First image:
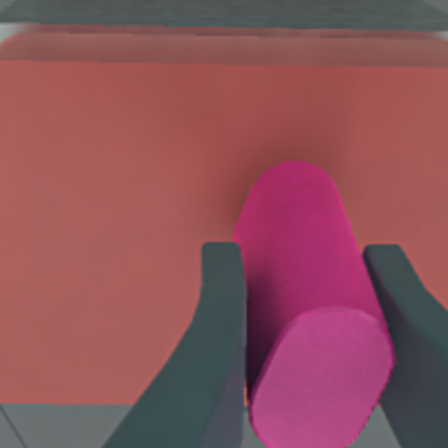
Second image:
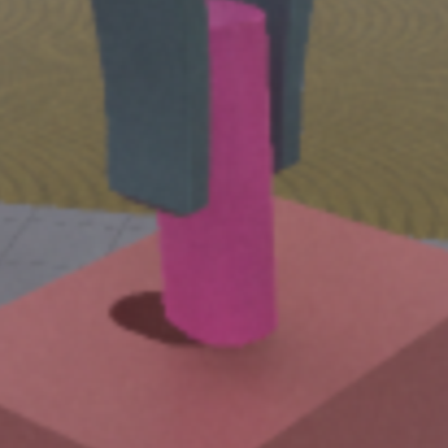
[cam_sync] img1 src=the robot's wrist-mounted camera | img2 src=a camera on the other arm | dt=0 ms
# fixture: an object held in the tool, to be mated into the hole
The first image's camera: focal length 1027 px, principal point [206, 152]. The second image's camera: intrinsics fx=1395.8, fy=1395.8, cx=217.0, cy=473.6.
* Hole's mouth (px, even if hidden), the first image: [282, 274]
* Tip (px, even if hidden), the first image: [285, 220]
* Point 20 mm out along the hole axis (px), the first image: [293, 319]
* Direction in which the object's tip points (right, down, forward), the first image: [-0.01, -0.34, 0.94]
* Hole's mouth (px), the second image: [170, 317]
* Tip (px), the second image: [220, 320]
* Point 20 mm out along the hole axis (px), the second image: [169, 214]
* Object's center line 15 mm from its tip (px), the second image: [215, 239]
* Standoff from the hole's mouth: 3.1 mm
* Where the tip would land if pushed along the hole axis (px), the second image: [220, 336]
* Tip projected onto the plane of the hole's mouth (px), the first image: [283, 214]

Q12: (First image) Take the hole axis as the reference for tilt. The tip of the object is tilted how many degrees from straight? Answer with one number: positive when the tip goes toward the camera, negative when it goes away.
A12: +5°

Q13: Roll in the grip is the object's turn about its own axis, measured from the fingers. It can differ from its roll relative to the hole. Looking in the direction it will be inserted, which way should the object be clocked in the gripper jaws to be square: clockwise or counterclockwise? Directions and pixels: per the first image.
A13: Counterclockwise

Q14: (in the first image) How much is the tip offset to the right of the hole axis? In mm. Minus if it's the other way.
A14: 2.9

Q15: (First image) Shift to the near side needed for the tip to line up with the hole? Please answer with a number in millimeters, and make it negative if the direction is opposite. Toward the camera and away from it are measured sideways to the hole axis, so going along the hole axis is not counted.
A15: -11.0

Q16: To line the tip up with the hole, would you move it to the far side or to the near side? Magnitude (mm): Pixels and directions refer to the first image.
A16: 11.0 mm to the far side

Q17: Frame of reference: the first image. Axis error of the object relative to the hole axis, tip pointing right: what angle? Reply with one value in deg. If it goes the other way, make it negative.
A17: 2

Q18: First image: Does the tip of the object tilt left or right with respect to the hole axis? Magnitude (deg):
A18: 2° right

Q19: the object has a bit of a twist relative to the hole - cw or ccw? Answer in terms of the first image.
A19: cw

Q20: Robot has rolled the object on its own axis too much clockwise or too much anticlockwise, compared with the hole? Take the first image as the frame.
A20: clockwise
